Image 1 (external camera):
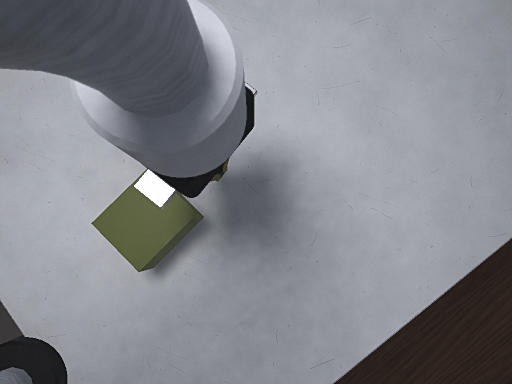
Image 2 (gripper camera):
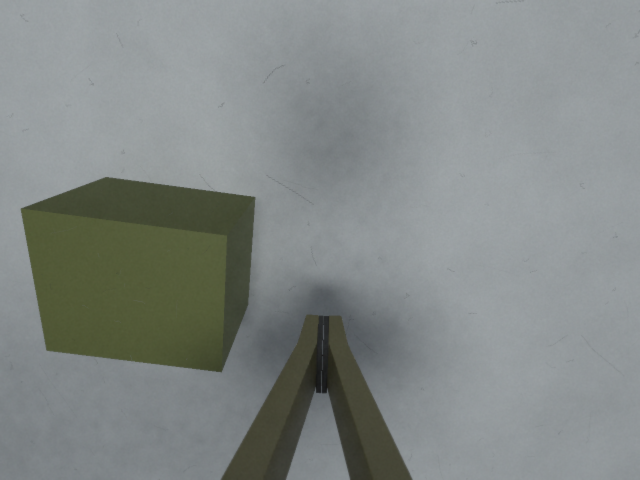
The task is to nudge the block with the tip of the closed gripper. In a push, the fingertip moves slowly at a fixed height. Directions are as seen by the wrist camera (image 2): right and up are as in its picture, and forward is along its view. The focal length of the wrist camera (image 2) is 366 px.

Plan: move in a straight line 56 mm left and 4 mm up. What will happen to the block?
It slides, and turns clockwise by about 5° (seen from above).

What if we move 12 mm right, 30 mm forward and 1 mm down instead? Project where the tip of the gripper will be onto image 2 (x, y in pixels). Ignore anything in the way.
[345, 323]

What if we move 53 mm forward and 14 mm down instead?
[322, 335]

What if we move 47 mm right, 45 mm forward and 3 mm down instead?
[407, 319]
